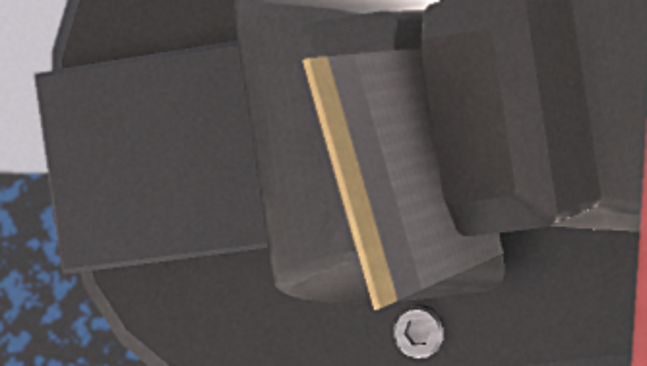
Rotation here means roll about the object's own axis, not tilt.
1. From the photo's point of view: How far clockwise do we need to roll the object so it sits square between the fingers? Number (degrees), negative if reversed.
8
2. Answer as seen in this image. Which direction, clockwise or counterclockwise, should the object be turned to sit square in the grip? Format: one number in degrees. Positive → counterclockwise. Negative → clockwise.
-8
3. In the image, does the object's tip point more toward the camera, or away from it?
Toward
